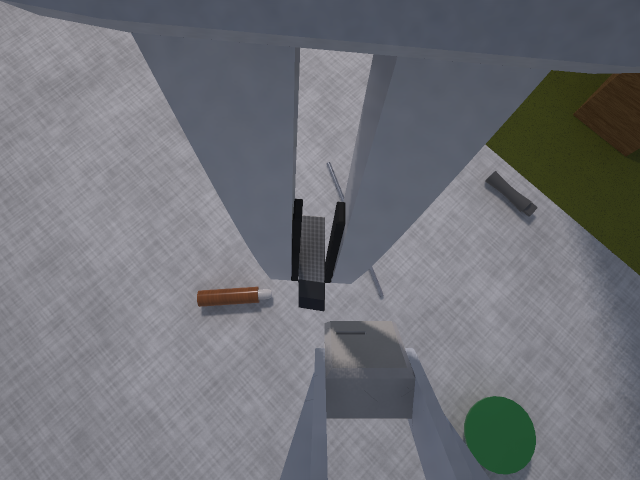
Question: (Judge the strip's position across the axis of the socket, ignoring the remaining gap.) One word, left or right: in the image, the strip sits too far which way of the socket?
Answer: left

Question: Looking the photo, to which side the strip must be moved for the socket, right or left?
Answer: Right

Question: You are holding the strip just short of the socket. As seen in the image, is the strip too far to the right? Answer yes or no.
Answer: No

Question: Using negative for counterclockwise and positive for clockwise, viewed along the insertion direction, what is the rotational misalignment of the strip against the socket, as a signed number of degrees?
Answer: +18°

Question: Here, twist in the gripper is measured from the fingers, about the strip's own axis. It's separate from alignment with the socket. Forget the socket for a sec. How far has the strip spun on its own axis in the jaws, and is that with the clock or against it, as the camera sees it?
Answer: 19 degrees with the clock

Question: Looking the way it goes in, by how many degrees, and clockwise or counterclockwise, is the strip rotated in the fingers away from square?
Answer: It's rotated 19° clockwise away from square.

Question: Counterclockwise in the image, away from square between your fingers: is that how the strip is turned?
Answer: No
